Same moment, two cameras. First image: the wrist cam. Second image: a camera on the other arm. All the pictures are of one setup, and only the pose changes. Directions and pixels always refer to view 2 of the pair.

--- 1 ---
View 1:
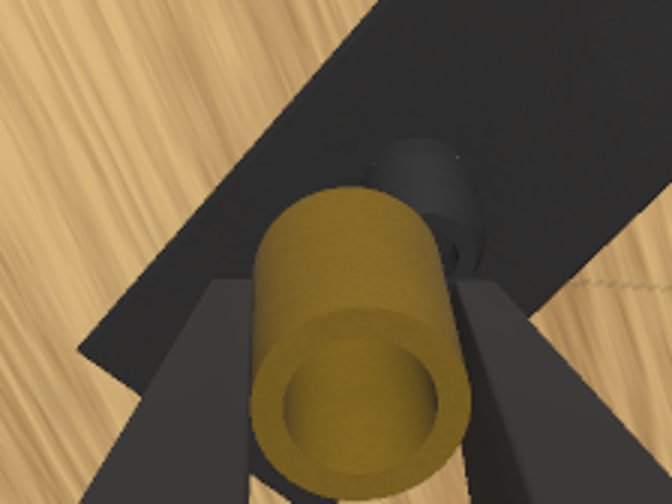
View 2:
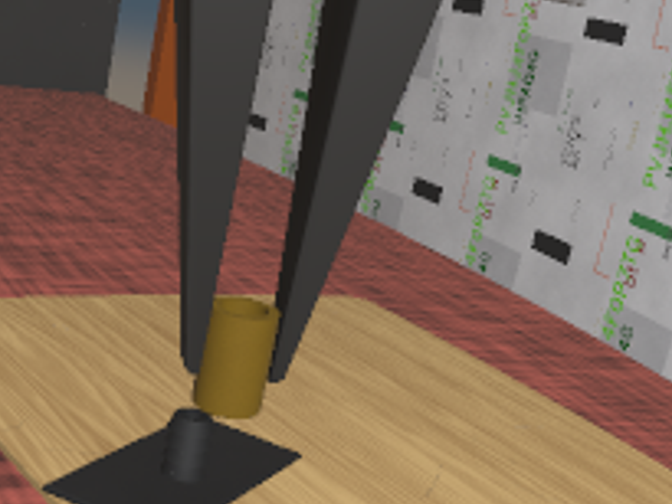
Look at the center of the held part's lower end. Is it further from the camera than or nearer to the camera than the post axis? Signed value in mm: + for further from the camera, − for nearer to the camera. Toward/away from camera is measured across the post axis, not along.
2.1

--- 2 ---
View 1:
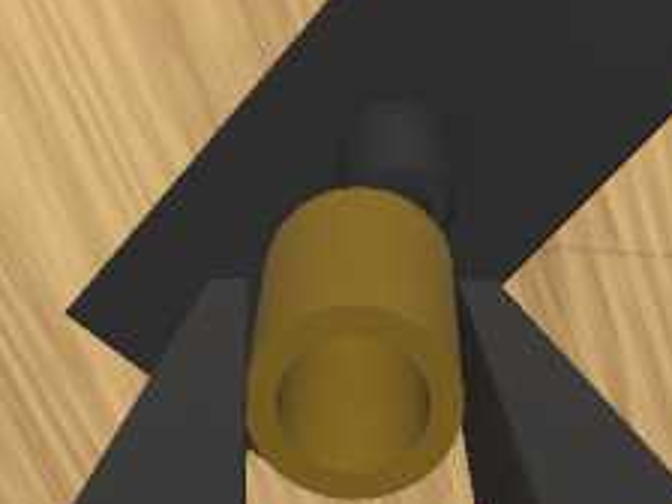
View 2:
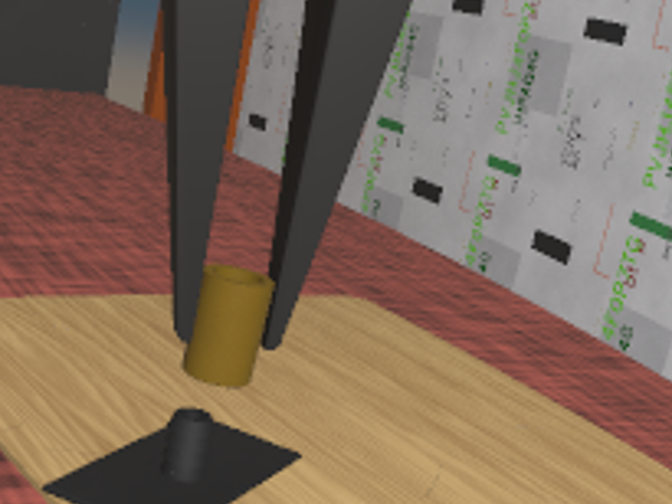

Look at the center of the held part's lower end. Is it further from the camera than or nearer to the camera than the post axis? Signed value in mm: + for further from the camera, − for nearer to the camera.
3.3

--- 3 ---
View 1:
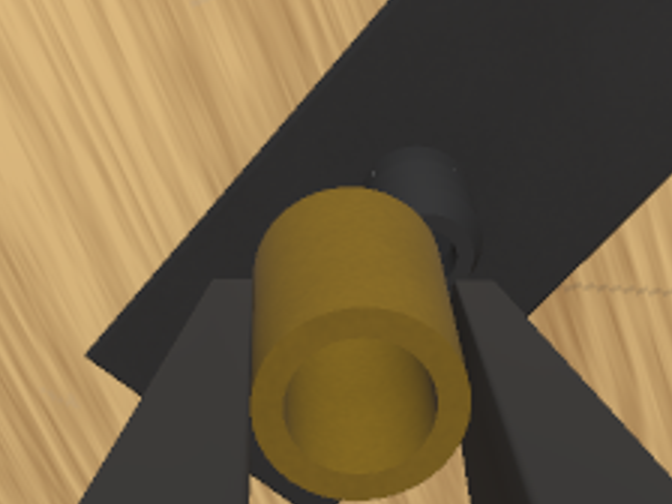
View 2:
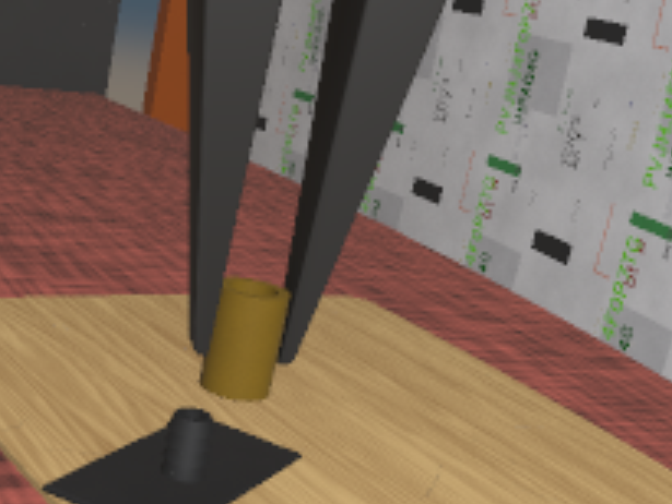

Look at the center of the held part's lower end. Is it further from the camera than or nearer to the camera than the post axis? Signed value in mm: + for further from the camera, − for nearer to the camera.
-0.1

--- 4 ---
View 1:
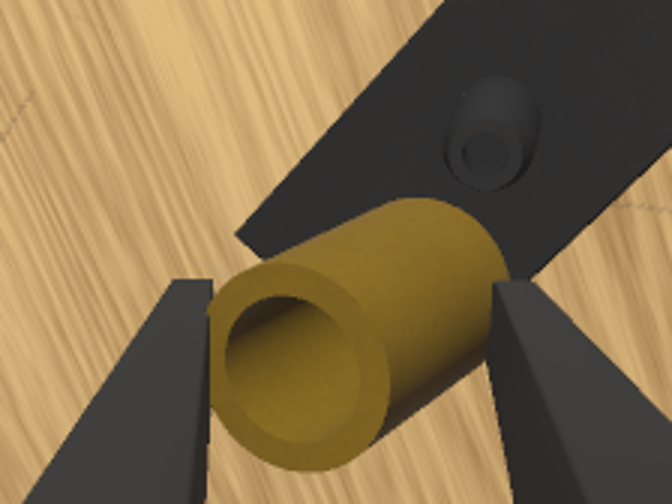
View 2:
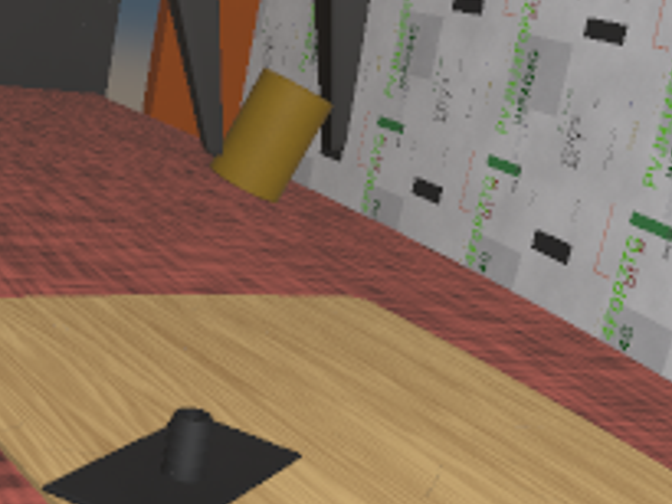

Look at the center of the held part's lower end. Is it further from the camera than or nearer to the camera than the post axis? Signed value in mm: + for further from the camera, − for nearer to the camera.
-4.3

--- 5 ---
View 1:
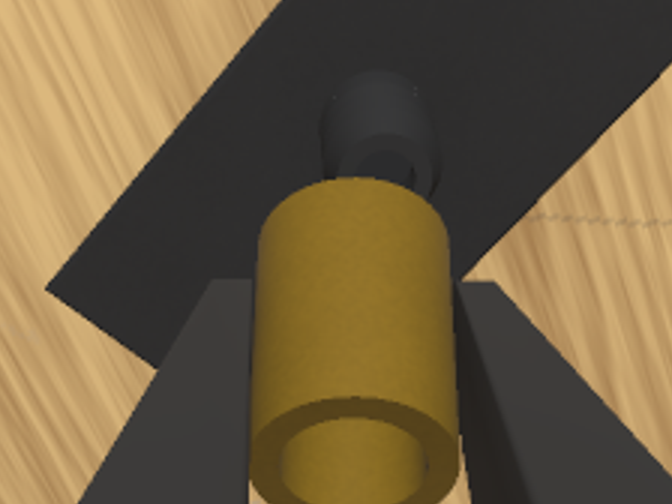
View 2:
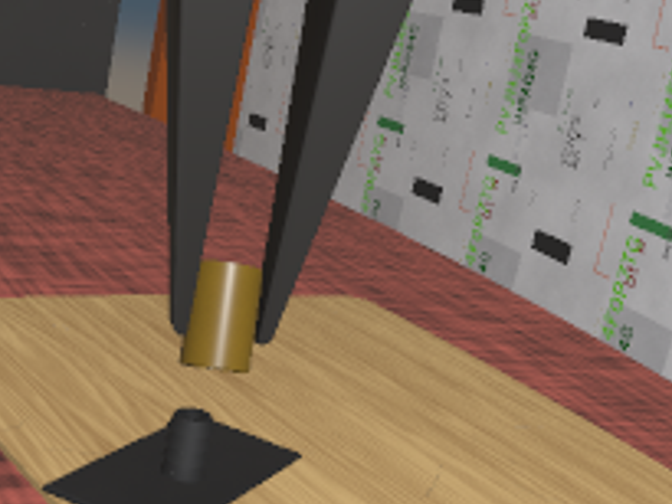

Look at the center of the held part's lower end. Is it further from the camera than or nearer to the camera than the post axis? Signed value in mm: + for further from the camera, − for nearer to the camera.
3.3

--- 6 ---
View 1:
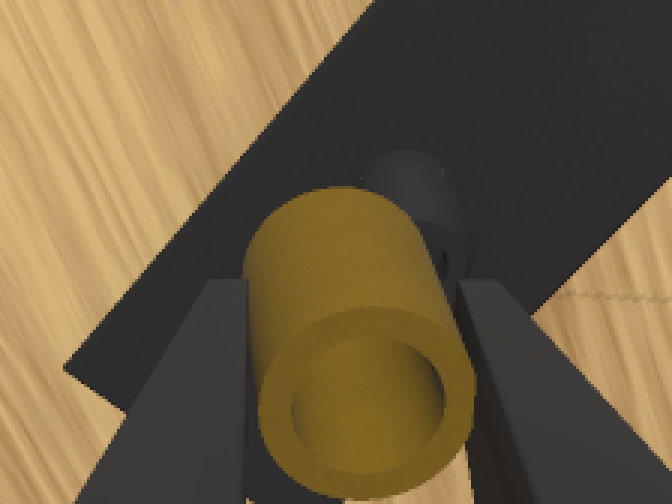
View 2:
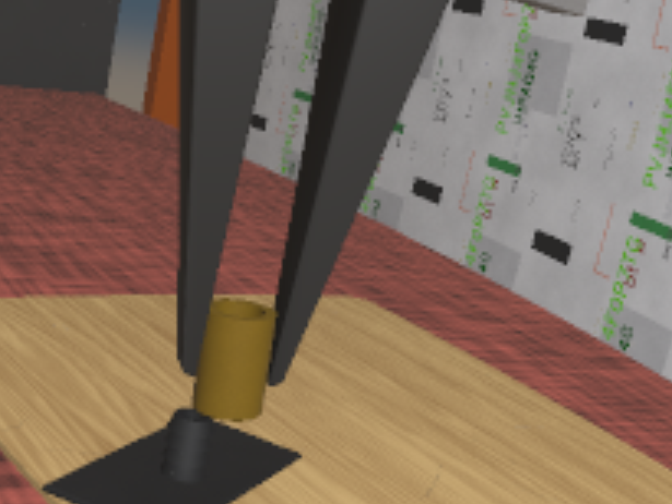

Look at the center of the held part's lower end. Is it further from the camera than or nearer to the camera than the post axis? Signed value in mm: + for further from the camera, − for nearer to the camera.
1.6
